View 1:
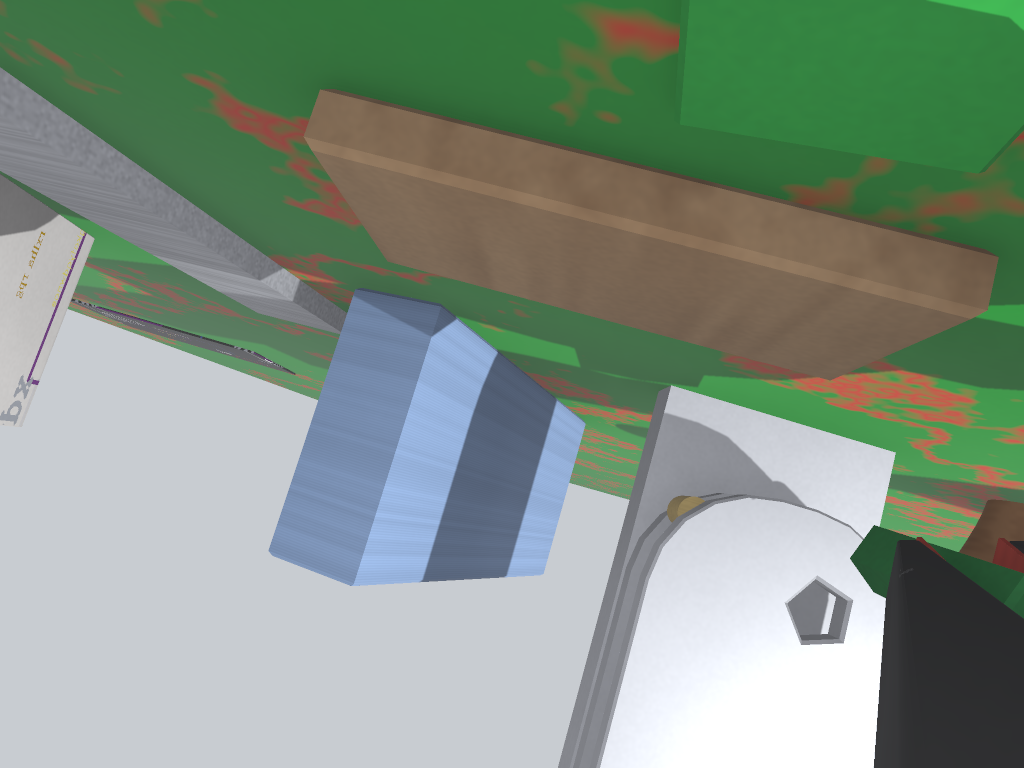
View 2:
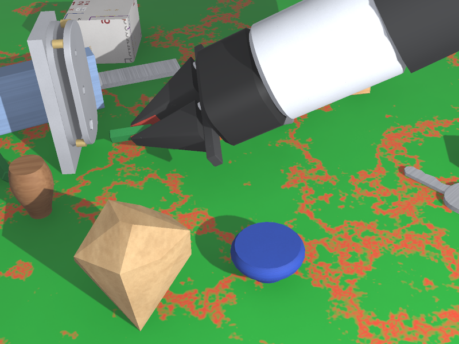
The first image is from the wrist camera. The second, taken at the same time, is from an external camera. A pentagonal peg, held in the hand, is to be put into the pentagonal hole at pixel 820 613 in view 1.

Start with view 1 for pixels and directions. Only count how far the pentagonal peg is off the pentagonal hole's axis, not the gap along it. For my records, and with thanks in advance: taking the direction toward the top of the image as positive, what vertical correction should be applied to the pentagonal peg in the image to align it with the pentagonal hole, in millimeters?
-10 mm

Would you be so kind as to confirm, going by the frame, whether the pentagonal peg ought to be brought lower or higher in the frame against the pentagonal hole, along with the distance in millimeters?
Lower, 10 mm

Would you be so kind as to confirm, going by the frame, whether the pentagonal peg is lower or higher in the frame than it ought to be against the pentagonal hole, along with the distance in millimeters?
Higher, 10 mm

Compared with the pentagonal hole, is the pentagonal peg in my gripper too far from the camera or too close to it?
It's too far from the camera.

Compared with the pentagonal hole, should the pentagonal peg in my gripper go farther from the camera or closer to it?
It should go closer to the camera.

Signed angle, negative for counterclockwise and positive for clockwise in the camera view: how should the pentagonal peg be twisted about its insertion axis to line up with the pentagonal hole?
16°

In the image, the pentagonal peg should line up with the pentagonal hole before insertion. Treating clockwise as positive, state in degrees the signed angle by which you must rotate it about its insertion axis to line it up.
+16°

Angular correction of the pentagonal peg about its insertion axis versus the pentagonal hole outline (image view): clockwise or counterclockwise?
clockwise

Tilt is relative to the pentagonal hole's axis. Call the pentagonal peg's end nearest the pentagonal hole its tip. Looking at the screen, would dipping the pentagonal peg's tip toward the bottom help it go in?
Yes

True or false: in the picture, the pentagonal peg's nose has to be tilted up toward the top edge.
False

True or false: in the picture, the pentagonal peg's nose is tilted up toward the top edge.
True
